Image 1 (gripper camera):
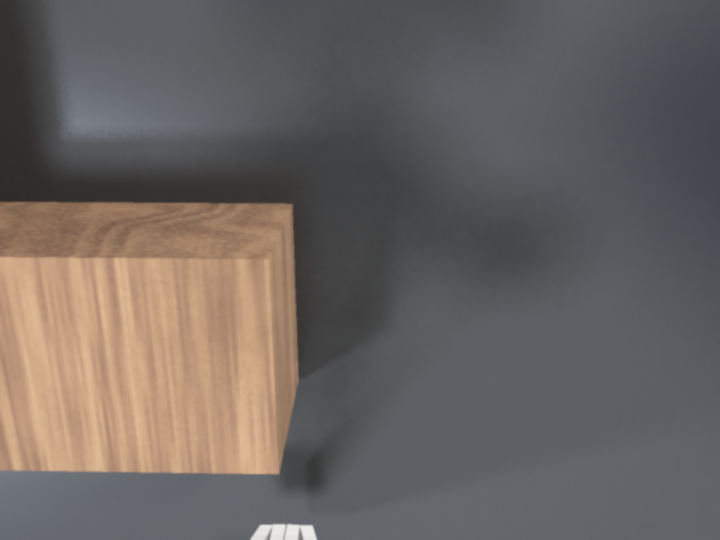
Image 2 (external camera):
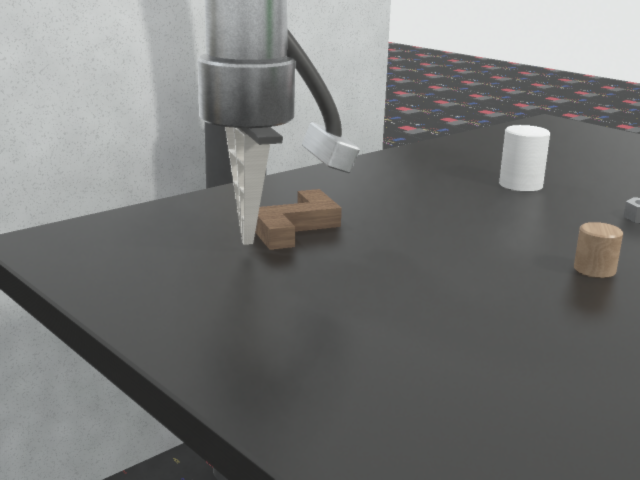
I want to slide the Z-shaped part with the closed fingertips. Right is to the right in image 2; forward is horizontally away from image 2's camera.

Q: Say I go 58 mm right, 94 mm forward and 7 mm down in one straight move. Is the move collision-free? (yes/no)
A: no
